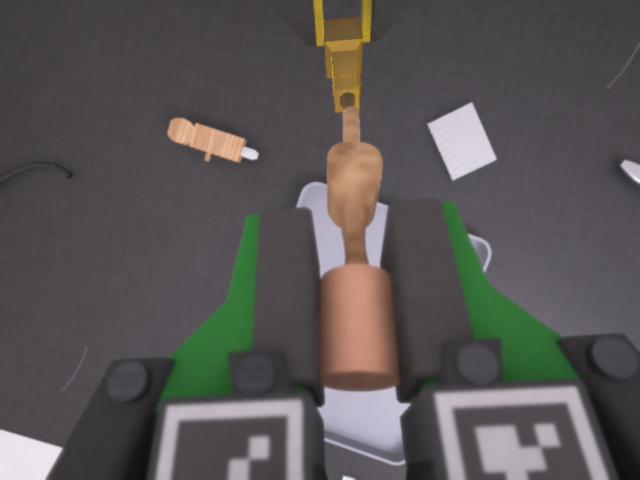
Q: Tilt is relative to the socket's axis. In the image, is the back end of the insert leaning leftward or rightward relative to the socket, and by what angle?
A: Leftward, 2°

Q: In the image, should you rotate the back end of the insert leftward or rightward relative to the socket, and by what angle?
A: Rightward, 2°

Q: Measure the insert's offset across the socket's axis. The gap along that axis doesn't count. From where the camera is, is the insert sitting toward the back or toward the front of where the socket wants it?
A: front

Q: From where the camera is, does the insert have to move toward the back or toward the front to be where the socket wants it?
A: back

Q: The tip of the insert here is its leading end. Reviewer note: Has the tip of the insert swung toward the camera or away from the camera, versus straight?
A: The tip has swung 9° away from the camera.
